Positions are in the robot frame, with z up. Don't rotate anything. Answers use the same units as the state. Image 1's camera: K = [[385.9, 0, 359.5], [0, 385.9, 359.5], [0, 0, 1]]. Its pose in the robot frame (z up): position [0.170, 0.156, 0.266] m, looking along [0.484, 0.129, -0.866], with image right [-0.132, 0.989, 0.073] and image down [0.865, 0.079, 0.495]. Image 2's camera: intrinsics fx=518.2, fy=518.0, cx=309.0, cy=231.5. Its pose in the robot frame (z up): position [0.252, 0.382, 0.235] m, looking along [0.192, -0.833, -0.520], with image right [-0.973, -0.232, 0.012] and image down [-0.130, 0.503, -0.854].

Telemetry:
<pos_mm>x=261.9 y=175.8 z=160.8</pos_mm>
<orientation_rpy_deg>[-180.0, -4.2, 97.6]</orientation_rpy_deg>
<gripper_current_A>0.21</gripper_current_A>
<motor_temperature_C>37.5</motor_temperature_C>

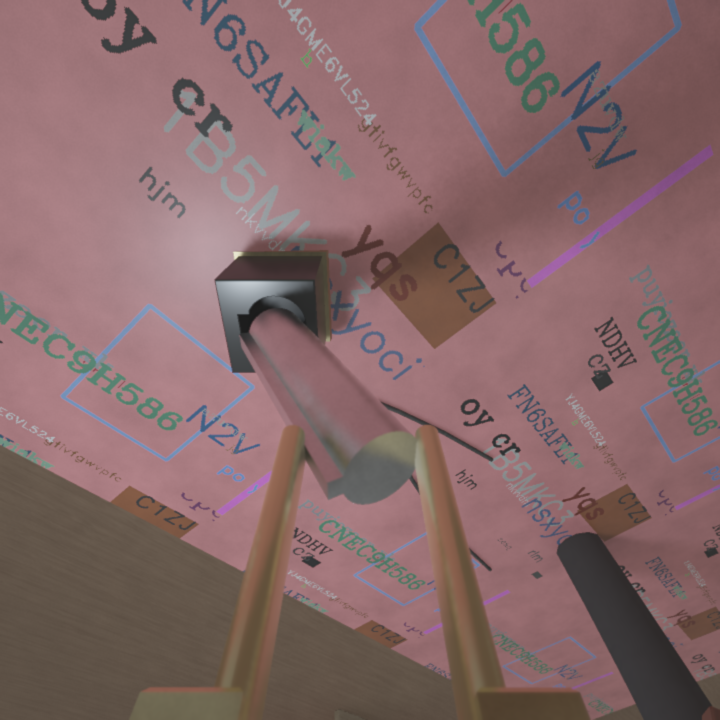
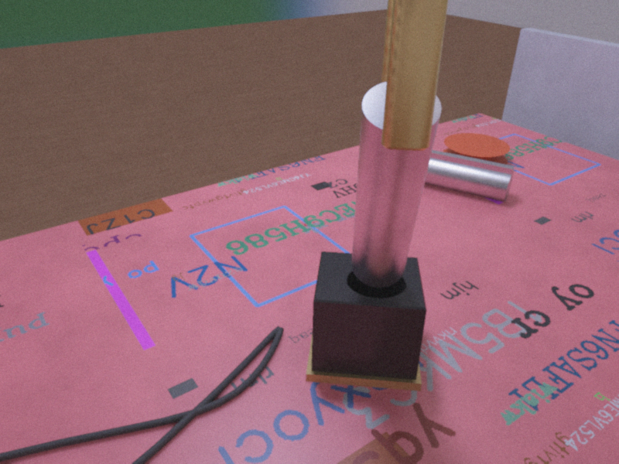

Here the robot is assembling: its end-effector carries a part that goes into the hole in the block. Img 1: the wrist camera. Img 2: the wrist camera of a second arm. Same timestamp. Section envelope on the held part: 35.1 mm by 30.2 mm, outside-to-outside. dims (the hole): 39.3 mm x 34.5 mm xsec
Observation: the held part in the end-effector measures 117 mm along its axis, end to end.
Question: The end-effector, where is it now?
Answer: x=261.9 y=175.8 z=160.8

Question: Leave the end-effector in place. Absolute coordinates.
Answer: x=261.9 y=175.8 z=160.8
